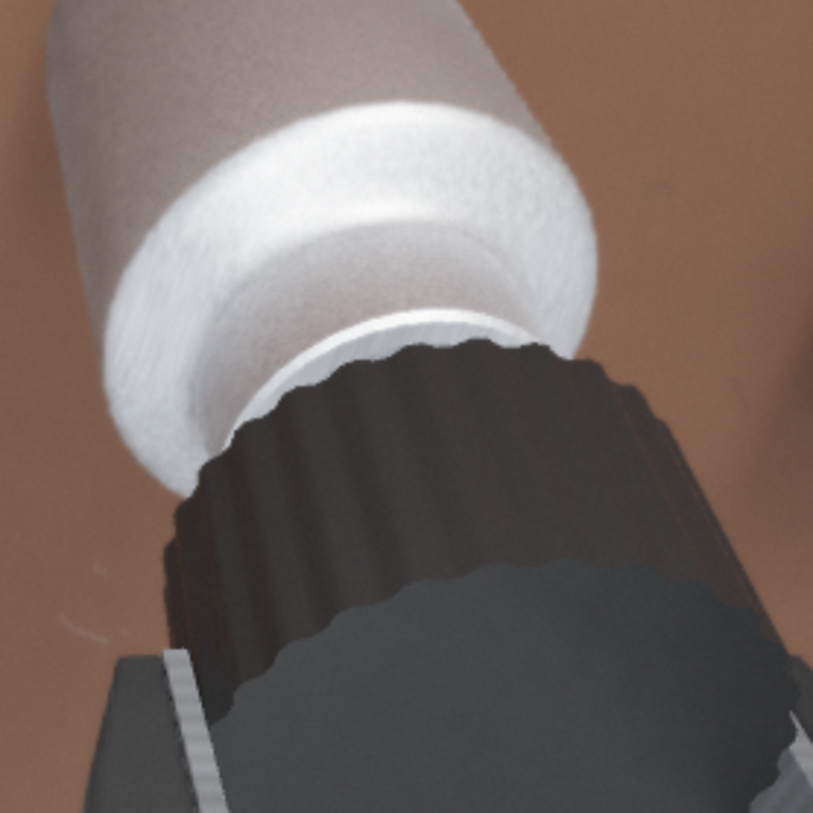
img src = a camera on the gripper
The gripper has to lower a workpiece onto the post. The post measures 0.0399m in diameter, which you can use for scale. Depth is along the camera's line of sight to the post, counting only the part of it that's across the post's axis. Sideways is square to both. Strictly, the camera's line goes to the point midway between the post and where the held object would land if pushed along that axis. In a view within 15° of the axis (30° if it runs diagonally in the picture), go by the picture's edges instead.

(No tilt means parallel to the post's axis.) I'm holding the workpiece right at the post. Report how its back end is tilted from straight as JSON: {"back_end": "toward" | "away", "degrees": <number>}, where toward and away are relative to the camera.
{"back_end": "toward", "degrees": 2}
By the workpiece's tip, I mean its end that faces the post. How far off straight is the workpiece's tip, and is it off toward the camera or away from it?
2°, away from the camera
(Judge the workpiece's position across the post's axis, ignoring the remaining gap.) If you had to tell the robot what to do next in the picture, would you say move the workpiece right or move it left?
I'd say move it right.
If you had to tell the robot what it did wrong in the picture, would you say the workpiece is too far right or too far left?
I'd say it's too far left.
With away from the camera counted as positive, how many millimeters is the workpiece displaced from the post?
-15.4 mm
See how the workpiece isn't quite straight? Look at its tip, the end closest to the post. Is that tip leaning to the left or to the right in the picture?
Right
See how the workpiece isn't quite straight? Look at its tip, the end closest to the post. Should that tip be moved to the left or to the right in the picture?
Left
